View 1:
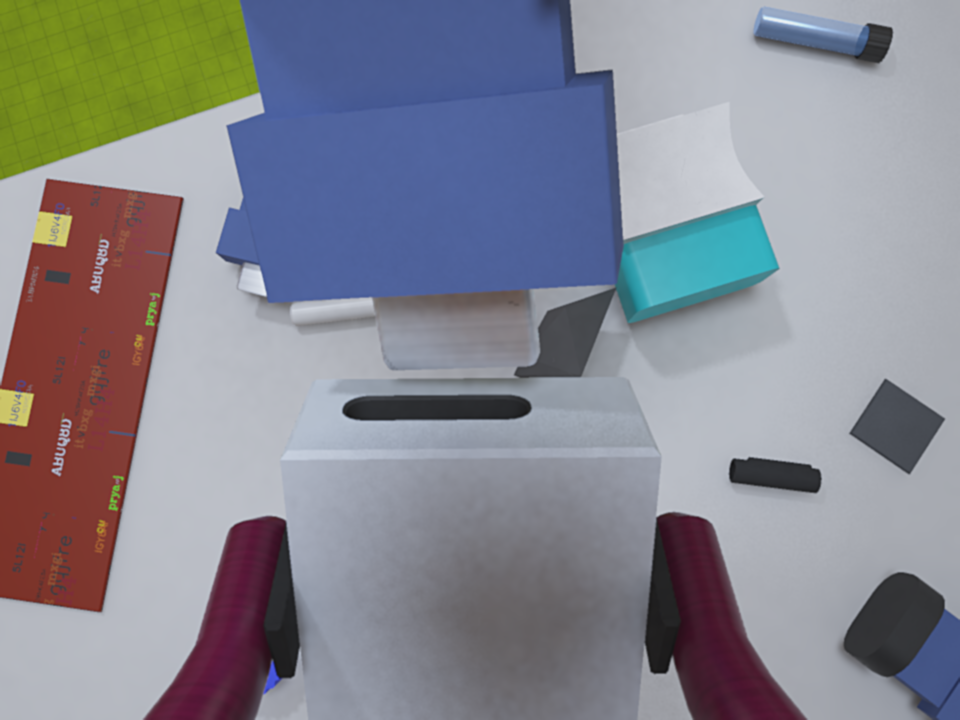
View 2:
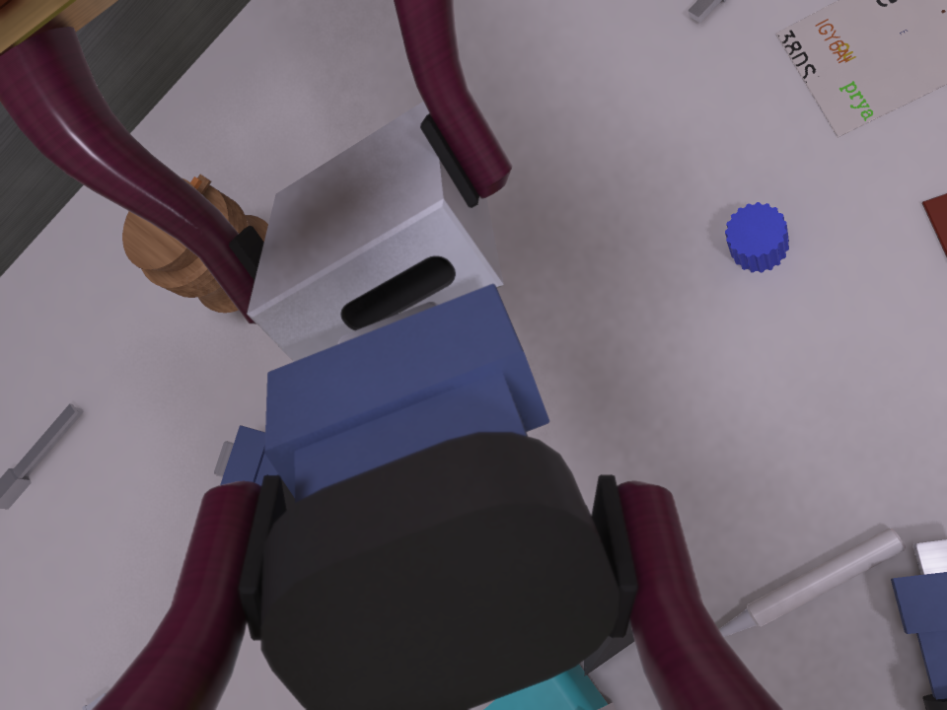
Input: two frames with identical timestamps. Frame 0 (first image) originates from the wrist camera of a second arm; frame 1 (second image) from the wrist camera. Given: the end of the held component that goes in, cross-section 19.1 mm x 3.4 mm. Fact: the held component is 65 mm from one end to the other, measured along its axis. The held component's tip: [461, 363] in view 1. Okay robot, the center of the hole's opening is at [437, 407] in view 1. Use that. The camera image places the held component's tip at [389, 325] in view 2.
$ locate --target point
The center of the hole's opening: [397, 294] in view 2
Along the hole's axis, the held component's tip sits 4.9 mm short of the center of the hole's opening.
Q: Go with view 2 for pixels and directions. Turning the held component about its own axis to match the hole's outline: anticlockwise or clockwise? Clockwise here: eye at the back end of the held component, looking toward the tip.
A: Anticlockwise

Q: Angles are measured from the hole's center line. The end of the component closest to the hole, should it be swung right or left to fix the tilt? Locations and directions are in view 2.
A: It should be swung right.

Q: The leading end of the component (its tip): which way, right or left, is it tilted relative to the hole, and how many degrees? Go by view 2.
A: Left, 5.8°

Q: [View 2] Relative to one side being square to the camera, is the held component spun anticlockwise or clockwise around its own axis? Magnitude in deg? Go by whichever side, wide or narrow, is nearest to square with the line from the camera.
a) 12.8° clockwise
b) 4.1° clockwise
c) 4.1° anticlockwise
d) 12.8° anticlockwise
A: d

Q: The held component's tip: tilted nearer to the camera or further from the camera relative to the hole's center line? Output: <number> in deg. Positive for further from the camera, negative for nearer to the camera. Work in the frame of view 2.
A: 4.0

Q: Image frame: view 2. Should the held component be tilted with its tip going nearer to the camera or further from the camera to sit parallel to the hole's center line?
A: Nearer

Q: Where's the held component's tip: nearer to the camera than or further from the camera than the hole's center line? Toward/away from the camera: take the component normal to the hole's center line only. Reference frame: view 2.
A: Further

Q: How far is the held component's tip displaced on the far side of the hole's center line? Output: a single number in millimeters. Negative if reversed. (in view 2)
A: 3

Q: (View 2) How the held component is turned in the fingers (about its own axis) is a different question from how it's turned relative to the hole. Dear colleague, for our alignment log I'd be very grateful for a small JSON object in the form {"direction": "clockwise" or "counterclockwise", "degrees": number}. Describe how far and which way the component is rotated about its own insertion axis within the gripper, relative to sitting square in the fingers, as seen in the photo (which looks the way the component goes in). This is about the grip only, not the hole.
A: {"direction": "counterclockwise", "degrees": 20.3}

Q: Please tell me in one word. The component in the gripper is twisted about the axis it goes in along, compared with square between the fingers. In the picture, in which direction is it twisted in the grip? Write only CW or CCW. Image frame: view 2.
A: CCW
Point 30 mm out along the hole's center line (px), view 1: [430, 153]
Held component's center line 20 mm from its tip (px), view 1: [437, 198]
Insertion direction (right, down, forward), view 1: [0.00, 0.92, 0.39]
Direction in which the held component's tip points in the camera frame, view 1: [0.13, 0.91, 0.39]
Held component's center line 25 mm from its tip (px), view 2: [406, 412]
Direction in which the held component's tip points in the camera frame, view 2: [-0.18, -0.55, 0.82]
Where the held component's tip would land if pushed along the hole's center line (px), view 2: [389, 309]
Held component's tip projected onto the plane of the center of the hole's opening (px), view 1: [462, 400]
